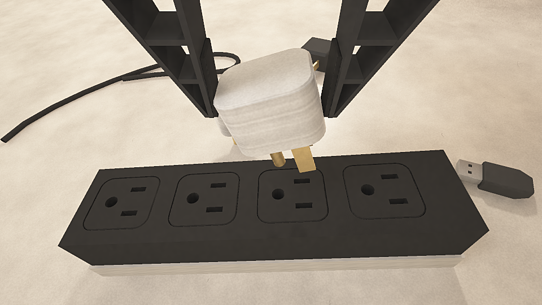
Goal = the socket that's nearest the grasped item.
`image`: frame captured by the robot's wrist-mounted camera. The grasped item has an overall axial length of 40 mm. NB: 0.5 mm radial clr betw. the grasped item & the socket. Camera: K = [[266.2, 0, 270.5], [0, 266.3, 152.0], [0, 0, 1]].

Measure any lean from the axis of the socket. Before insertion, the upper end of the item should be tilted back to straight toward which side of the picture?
Right
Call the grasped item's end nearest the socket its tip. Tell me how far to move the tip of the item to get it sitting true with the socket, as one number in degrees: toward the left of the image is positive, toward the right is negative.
12°
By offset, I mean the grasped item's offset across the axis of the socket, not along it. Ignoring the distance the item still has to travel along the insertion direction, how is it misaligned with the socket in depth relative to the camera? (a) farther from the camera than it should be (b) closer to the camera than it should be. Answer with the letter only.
a
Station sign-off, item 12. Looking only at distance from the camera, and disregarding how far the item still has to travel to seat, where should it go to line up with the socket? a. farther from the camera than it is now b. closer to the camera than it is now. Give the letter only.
b
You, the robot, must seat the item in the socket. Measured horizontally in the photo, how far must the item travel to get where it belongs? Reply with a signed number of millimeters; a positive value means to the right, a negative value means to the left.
-2 mm
